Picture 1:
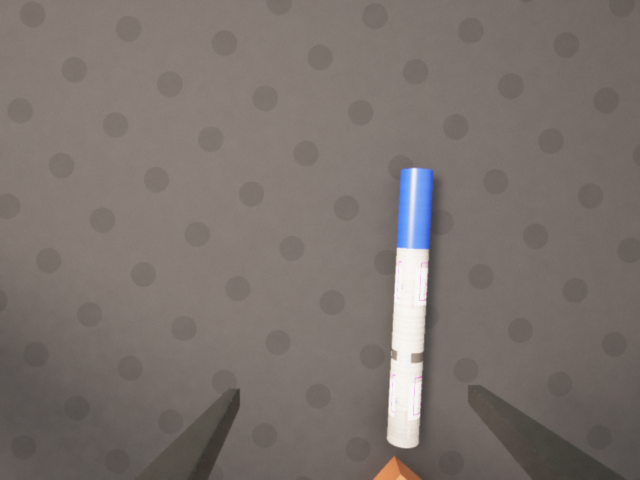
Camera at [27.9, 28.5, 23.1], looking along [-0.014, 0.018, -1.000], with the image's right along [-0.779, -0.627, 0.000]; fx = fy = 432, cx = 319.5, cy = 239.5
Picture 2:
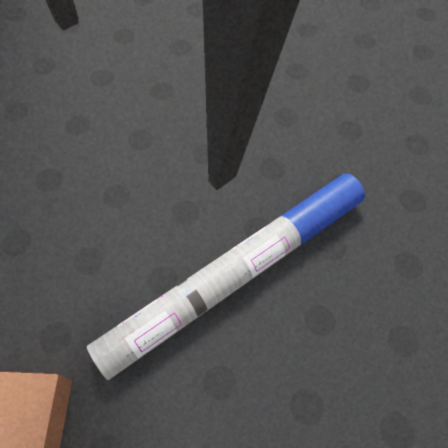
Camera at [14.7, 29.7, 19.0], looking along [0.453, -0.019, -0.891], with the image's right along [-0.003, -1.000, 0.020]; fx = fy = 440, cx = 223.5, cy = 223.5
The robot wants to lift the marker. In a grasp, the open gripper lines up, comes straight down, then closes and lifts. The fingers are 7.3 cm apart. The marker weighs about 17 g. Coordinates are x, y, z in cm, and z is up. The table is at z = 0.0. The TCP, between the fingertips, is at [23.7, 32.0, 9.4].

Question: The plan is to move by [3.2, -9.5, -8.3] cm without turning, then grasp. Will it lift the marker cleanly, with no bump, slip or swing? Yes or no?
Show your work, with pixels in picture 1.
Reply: Open fingertips: [338, 150] and [481, 148]
Their height above the table: 1.0 cm
Way in: clear.
Between the pads: nothing. They close 0.7 cm to the side of it.
Answer: No
